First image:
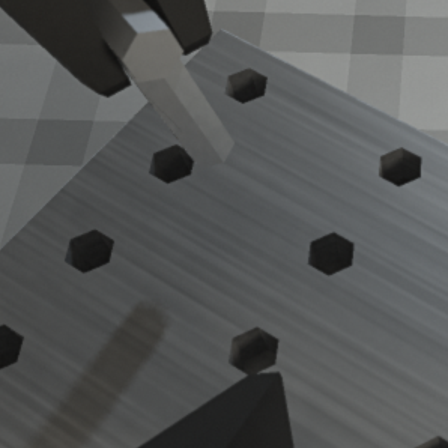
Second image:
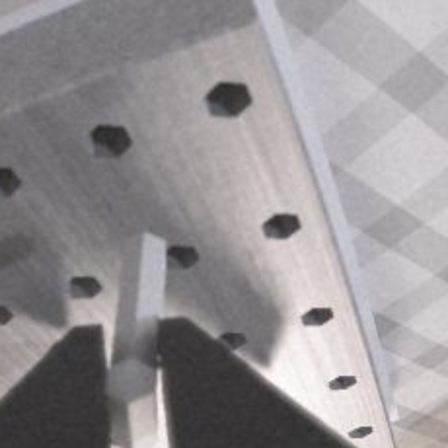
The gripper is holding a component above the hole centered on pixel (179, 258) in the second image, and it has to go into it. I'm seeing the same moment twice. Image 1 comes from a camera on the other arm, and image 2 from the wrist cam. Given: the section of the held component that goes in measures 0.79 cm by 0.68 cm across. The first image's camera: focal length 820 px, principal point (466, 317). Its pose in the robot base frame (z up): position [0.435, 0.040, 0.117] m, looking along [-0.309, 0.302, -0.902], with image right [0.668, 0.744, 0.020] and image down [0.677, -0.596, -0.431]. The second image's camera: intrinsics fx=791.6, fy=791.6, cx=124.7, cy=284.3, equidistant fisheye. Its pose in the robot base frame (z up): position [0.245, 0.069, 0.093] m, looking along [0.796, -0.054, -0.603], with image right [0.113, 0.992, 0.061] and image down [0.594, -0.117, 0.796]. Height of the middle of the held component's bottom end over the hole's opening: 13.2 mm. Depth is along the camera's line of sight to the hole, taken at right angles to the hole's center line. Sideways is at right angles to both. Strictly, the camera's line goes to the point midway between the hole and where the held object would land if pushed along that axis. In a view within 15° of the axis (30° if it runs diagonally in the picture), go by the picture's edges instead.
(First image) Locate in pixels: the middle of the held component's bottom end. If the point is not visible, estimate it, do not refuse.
(212, 150)
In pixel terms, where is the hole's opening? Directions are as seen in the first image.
(331, 253)
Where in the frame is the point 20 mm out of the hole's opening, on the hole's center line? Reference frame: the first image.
(314, 186)
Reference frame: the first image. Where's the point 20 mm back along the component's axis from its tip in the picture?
(153, 65)
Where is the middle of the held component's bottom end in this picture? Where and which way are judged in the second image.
(145, 246)
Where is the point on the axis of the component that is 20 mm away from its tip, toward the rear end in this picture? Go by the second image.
(137, 340)
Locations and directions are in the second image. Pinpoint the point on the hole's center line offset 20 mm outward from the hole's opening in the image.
(190, 341)
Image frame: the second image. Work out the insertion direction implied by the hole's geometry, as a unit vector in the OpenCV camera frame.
[-0.06, -0.80, 0.60]
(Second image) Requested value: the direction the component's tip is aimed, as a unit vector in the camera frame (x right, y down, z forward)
[0.08, -0.75, 0.66]
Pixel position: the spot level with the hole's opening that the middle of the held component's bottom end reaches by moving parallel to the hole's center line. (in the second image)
(139, 190)
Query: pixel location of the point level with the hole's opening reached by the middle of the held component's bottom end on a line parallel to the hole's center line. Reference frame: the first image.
(231, 196)
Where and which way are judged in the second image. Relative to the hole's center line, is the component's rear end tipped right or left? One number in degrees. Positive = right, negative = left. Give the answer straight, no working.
-8
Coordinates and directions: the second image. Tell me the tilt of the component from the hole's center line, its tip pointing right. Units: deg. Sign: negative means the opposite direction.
8
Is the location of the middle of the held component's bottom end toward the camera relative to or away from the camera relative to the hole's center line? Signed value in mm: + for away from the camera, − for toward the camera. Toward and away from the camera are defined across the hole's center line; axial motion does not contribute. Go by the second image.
-20.8
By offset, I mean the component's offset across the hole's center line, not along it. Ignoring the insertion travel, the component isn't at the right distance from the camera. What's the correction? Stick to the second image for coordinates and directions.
Move it farther from the camera.
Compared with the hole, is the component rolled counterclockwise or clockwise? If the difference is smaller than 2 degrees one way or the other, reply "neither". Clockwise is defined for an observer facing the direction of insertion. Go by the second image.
Clockwise
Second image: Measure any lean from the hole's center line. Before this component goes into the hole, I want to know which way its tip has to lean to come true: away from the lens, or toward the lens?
Toward the lens
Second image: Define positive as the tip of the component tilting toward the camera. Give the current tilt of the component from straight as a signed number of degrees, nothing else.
-5
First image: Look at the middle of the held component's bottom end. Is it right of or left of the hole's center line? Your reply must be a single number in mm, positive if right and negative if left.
-12.8
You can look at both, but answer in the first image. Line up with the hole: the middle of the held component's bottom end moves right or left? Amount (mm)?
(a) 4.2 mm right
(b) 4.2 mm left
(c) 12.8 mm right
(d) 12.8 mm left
c
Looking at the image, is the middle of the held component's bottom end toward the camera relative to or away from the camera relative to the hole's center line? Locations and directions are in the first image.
Away
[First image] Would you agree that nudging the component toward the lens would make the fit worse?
No
